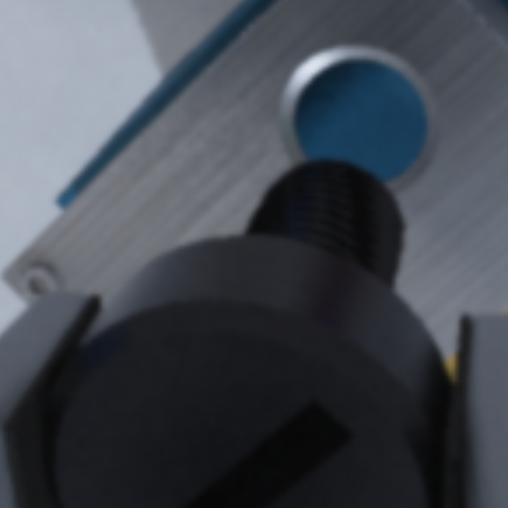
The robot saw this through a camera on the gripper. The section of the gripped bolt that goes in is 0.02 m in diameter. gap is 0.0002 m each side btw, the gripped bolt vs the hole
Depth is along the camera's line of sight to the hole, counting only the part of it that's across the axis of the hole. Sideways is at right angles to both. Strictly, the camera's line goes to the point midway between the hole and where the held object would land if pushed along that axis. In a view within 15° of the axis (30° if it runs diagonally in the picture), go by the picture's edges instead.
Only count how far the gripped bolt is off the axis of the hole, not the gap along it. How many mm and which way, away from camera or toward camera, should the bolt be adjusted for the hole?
4.4 mm toward the camera.
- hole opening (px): (358, 125)
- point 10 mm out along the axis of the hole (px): (350, 147)
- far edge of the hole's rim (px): (336, 184)
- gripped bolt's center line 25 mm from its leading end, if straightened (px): (301, 308)
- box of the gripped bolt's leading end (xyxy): [264, 161, 399, 287]
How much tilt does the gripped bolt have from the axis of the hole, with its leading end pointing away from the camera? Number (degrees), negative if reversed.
0
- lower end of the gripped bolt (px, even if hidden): (331, 225)
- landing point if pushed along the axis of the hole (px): (357, 154)
